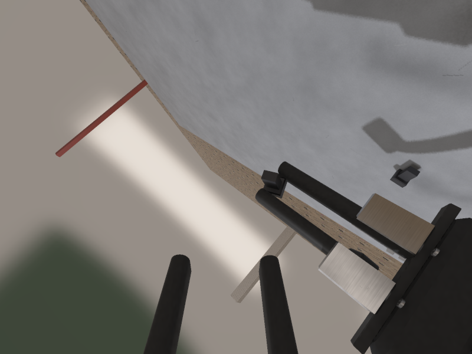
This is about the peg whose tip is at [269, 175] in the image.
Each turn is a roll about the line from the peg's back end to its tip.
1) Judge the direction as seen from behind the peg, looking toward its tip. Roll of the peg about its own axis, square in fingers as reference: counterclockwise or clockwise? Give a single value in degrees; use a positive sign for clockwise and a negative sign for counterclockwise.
20

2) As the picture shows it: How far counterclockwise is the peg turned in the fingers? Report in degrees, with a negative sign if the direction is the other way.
20
